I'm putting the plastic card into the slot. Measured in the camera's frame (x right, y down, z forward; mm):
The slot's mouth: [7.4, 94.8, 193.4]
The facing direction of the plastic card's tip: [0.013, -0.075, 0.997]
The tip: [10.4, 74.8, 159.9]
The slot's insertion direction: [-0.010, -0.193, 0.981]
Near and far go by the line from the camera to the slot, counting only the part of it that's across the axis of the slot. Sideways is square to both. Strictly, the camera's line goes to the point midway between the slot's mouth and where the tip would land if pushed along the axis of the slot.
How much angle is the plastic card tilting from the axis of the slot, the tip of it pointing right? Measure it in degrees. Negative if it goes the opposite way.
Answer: 0.7

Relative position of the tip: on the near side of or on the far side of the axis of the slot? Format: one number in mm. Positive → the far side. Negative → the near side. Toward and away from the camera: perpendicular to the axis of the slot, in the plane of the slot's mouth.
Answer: -25.7

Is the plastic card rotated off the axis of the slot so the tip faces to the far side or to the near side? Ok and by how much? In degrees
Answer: 6.9 degrees to the far side

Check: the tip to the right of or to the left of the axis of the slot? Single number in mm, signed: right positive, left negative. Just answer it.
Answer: 5.0
